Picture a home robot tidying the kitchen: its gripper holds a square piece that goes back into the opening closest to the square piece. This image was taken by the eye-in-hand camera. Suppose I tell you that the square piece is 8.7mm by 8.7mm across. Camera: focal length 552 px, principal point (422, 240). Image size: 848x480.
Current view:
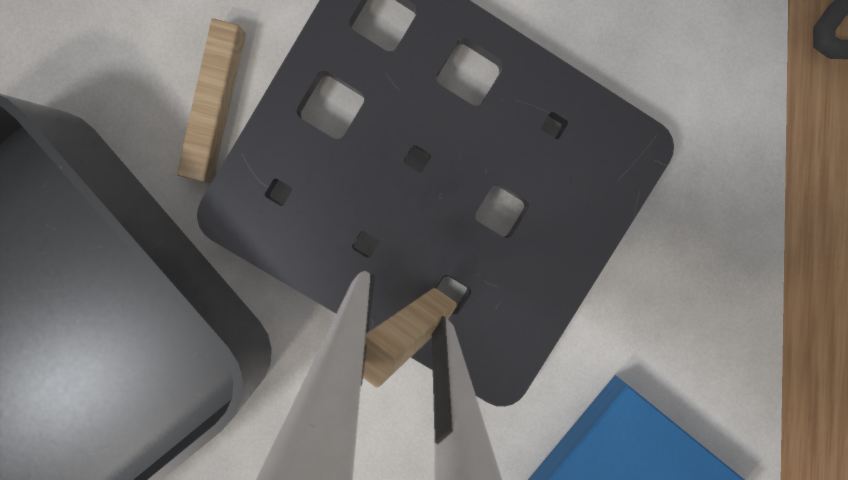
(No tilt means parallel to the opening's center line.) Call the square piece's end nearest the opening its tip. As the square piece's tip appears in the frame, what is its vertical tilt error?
Tip tilted up
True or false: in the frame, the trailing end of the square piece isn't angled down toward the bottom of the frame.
False
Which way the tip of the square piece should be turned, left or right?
It should be turned to the left.
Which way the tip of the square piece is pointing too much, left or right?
It points too much to the right.
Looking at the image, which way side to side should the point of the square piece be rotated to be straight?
Left
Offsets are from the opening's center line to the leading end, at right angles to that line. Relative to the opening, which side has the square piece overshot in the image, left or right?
Left
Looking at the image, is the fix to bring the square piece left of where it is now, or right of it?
The fix is to bring it right.
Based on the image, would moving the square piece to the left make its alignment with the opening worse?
Yes
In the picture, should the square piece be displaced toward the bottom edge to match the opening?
No
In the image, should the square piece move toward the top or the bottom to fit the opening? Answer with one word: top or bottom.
top
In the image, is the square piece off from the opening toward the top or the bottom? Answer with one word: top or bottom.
bottom
